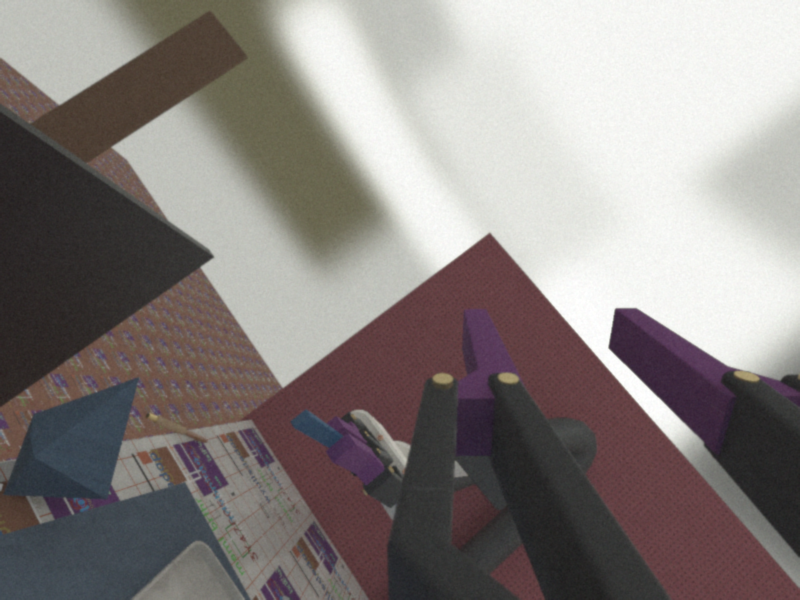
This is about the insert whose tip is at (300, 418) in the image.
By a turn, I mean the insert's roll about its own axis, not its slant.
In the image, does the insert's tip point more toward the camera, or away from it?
toward
